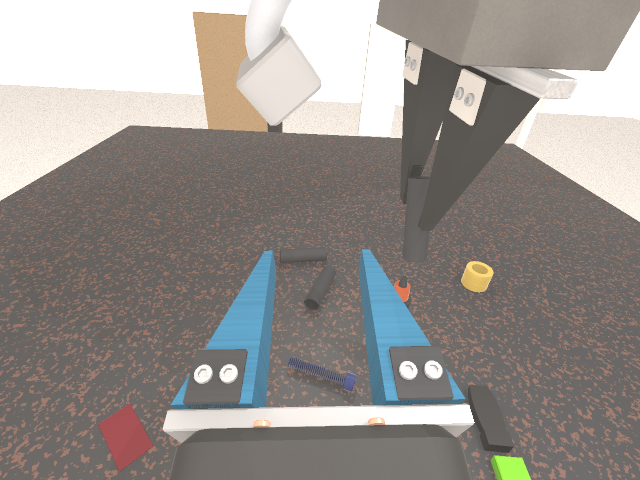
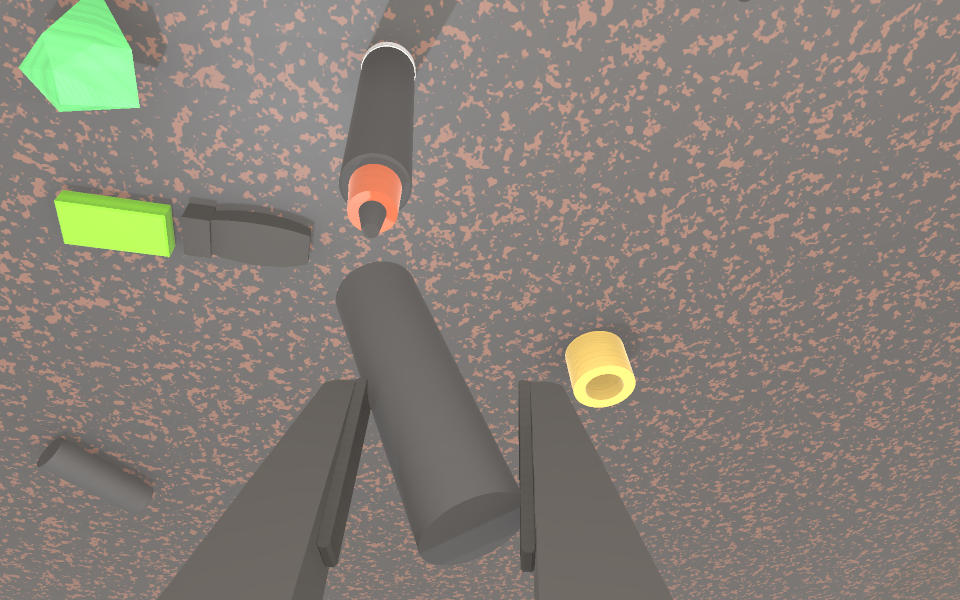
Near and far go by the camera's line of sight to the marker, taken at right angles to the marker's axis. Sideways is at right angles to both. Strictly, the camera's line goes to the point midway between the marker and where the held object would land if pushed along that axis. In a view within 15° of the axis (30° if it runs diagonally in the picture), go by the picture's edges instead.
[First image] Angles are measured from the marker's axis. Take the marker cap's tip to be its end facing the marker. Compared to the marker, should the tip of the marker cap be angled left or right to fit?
Left.

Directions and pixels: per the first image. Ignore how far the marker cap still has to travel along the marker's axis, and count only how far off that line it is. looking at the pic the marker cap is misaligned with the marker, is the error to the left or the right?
to the right

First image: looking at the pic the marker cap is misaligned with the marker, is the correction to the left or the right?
to the left

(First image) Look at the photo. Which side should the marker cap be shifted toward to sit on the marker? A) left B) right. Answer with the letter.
A

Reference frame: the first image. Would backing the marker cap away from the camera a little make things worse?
Yes

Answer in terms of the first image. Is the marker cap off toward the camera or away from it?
away

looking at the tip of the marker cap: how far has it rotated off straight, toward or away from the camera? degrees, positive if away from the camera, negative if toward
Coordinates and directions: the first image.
-15°
